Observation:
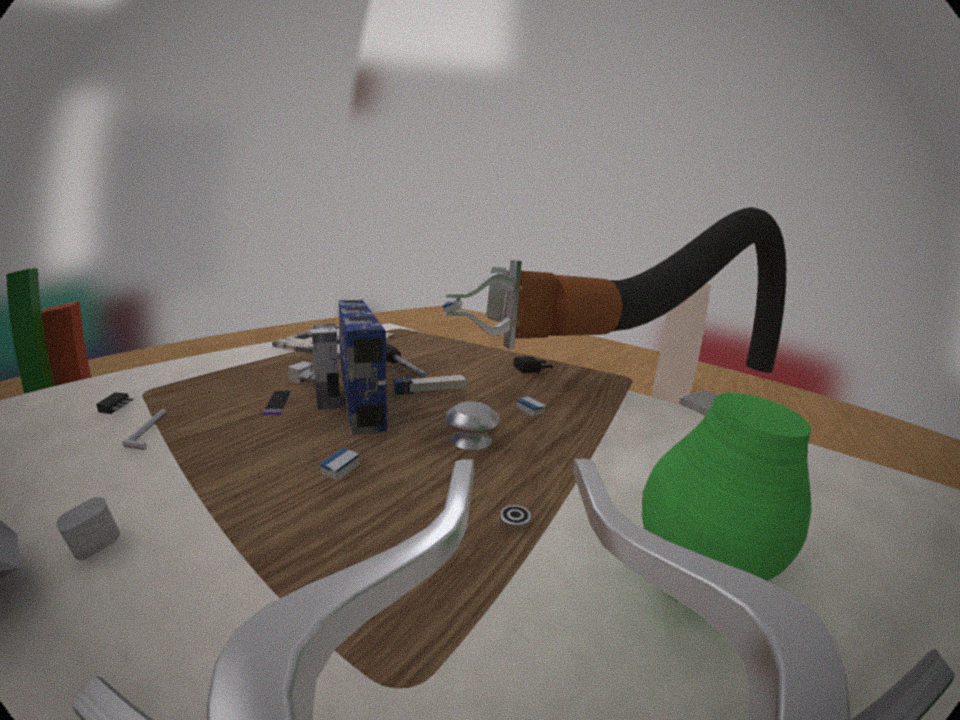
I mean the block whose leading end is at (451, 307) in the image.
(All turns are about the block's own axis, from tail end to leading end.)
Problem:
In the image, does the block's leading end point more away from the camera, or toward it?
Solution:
Toward

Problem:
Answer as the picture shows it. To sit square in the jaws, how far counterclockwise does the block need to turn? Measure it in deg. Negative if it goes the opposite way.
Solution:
-27.9
